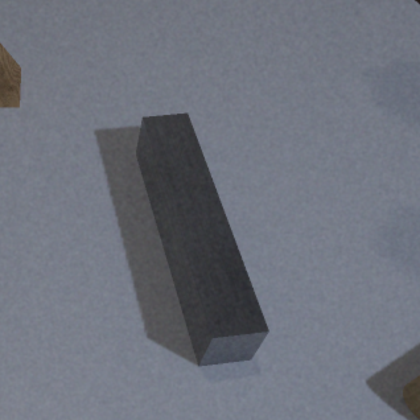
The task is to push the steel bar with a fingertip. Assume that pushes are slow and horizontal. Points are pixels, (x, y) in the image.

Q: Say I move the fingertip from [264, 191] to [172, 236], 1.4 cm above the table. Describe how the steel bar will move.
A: It slides, and turns counterclockwise by about 15° (seen from above).
